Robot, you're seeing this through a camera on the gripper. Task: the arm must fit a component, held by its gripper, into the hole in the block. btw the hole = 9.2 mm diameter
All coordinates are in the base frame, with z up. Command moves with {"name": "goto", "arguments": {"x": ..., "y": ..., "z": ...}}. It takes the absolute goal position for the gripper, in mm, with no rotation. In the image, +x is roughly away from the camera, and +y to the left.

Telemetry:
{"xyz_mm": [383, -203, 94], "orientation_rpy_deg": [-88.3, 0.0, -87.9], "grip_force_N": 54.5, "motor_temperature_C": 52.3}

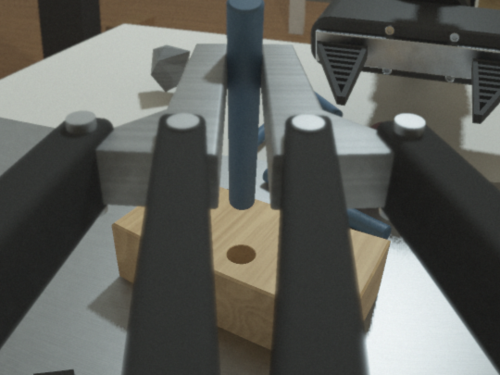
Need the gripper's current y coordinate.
-203
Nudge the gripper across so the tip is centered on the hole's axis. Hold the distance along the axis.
{"name": "goto", "arguments": {"x": 384, "y": -203, "z": 94}}
